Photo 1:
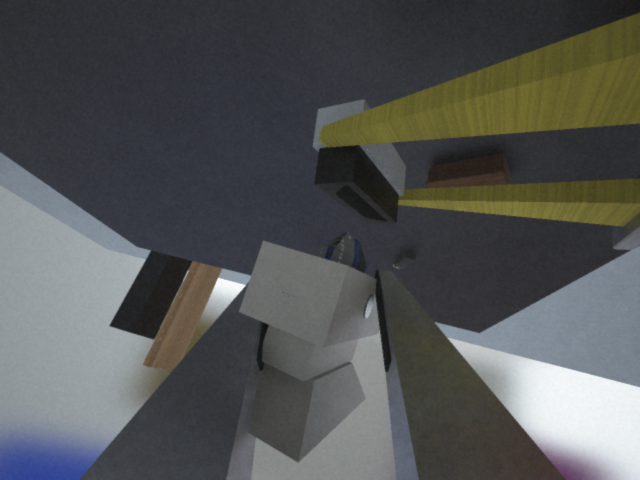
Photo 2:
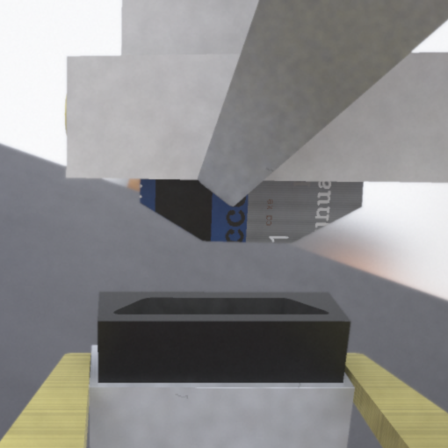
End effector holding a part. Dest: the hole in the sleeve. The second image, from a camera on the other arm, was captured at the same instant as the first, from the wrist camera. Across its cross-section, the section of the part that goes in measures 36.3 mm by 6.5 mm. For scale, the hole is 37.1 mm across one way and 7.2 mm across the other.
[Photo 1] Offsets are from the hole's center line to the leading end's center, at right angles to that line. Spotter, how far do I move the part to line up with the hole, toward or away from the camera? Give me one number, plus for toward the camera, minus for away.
-3.6 mm

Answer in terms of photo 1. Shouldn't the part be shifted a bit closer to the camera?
No

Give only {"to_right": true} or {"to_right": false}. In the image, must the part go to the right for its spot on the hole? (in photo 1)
{"to_right": true}

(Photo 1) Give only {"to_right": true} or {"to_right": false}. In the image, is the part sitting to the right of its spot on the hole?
{"to_right": false}

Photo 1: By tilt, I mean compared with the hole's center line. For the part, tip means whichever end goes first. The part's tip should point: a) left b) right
a

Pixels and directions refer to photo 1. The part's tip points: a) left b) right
b

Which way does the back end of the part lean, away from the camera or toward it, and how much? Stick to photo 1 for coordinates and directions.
Away from the camera, 4 degrees.

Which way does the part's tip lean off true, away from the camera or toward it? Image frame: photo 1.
Toward
